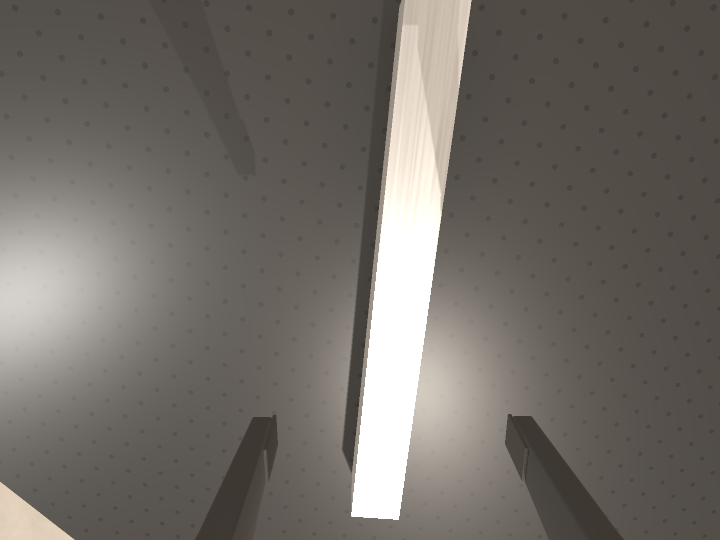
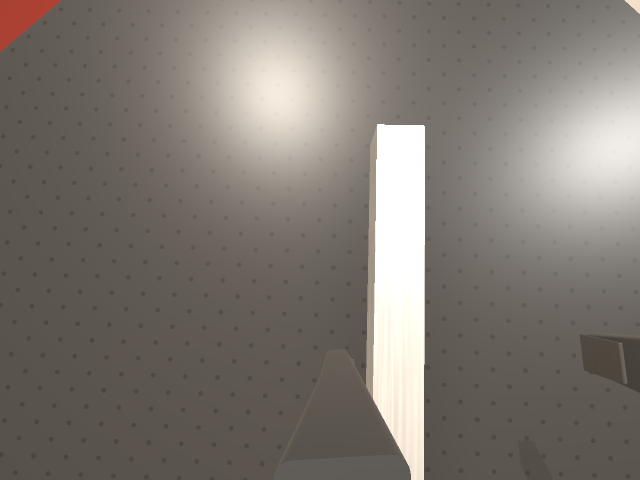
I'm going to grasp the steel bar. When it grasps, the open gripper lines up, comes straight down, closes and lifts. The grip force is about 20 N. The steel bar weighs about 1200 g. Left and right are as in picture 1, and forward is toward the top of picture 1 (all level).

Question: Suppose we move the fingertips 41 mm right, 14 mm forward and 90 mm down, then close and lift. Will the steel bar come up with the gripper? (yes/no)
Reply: no

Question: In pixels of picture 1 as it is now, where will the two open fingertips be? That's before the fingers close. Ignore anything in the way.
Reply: (394, 285) and (540, 284)

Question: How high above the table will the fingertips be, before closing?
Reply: 7 mm
